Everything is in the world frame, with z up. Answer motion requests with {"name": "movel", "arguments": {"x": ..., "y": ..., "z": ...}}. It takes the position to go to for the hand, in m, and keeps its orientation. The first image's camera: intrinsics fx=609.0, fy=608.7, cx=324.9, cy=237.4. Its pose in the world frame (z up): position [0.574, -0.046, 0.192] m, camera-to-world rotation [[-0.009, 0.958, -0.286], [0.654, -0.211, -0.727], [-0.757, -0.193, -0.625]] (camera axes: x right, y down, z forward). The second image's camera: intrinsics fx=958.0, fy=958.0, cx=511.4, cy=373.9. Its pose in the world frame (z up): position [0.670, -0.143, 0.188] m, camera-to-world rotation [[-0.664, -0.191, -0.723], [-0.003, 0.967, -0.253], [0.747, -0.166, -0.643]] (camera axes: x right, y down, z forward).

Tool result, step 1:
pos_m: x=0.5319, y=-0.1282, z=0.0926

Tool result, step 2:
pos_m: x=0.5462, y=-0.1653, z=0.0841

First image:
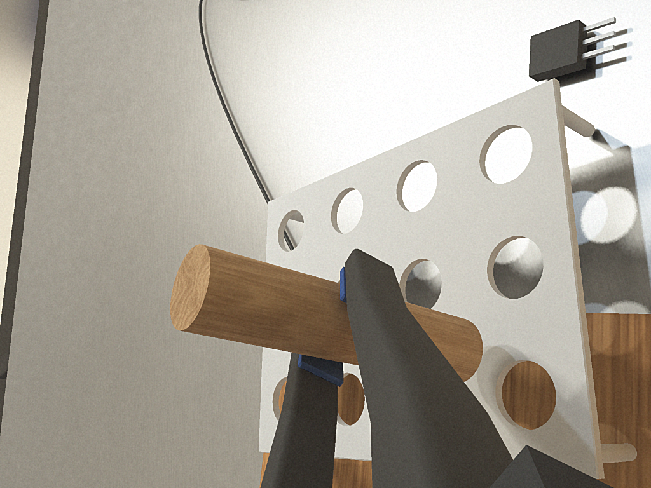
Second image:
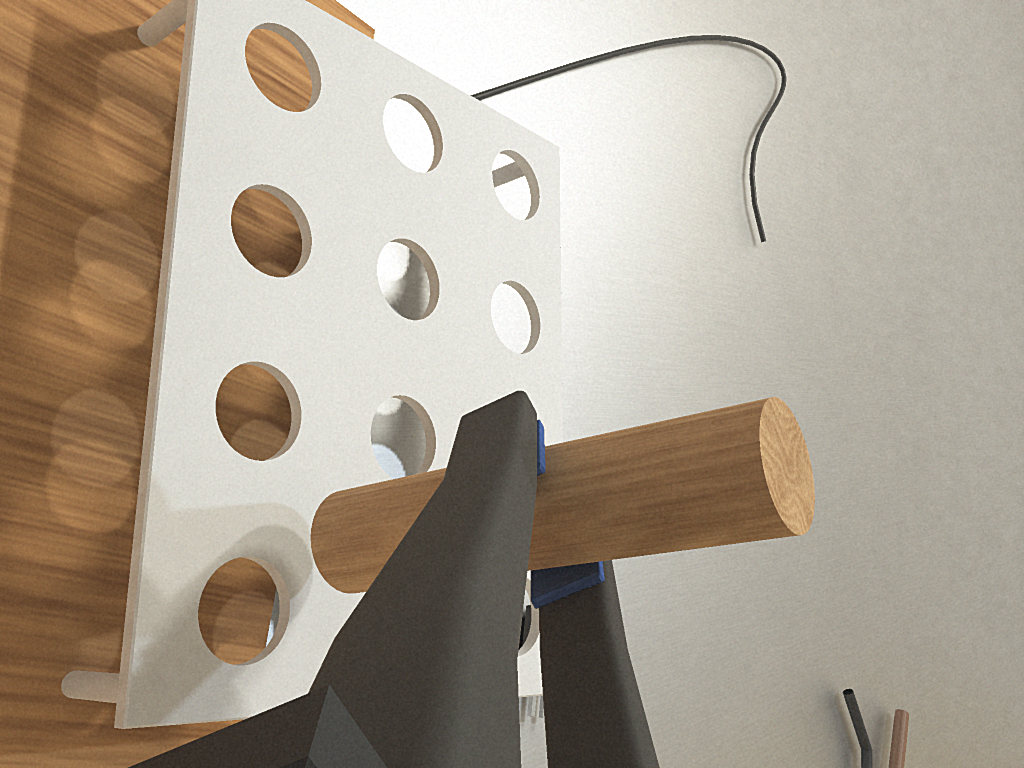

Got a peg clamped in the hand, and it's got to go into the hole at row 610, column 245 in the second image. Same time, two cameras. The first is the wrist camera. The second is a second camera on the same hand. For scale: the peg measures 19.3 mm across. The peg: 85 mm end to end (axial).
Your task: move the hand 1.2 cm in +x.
{"name": "movel", "arguments": {"x": 0.5582, "y": -0.1653, "z": 0.0841}}
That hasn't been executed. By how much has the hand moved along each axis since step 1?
x=0.0143, y=-0.0371, z=-0.0085
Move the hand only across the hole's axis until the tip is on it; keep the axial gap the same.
{"name": "movel", "arguments": {"x": 0.5585, "y": -0.1527, "z": 0.0841}}
